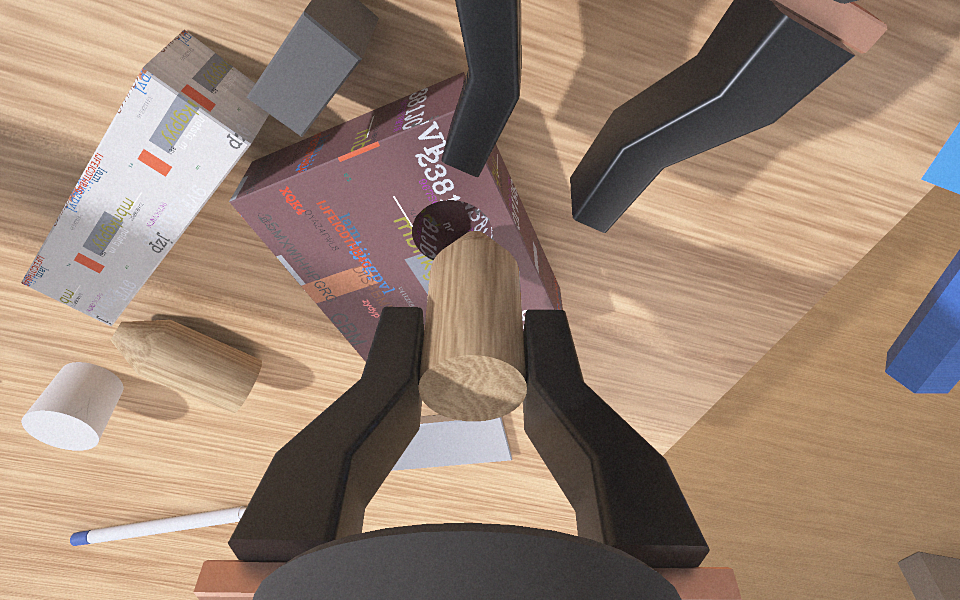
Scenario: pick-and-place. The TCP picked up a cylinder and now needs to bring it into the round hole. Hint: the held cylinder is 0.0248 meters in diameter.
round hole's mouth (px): (452, 234)
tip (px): (475, 241)
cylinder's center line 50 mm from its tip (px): (473, 374)
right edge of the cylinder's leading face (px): (489, 242)
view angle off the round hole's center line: 37 degrees
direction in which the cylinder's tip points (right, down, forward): [0.01, -0.69, 0.72]
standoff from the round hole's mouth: 8.3 mm
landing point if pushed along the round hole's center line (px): (475, 225)
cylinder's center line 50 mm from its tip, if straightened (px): (472, 372)
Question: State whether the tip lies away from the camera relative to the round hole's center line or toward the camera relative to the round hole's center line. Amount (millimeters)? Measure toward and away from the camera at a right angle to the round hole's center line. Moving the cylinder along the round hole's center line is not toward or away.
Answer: toward, 4.0 mm
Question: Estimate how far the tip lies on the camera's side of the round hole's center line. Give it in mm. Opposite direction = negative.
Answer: 4.0
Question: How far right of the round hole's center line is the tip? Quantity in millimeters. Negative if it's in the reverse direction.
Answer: 7.2
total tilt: 1 degree
